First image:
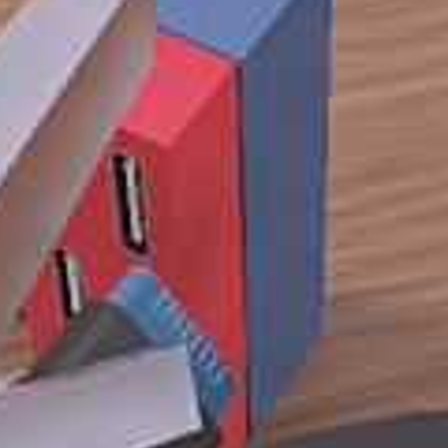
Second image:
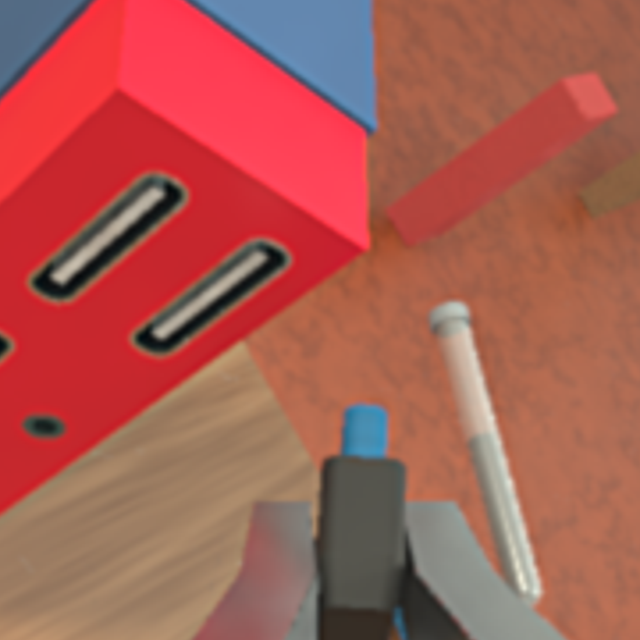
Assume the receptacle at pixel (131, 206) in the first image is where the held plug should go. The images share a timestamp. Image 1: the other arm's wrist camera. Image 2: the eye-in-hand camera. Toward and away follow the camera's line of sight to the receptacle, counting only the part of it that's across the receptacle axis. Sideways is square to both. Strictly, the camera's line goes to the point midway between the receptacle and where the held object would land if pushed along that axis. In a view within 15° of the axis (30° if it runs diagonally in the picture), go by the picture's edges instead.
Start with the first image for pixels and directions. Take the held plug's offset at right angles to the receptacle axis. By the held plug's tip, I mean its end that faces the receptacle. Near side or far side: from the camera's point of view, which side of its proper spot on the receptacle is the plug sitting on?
Near side

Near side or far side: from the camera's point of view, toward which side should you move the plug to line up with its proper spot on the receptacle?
Far side

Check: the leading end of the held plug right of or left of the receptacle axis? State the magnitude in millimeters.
right, 22.3 mm

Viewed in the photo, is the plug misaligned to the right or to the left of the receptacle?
Right

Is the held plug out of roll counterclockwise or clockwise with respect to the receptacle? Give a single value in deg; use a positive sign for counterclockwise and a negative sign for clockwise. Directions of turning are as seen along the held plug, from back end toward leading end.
+41

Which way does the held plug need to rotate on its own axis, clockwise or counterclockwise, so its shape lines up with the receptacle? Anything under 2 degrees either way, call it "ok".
clockwise
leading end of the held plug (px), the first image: (187, 327)
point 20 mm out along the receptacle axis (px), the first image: (72, 279)
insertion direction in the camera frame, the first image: [0.52, -0.57, 0.64]
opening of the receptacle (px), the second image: (207, 300)
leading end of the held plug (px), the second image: (359, 465)
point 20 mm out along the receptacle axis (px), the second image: (202, 407)
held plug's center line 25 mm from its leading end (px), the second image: (353, 610)
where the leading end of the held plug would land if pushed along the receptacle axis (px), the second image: (356, 359)
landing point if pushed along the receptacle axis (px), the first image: (245, 247)

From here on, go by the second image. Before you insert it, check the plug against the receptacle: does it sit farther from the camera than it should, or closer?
Farther

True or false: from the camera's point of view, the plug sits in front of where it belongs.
False
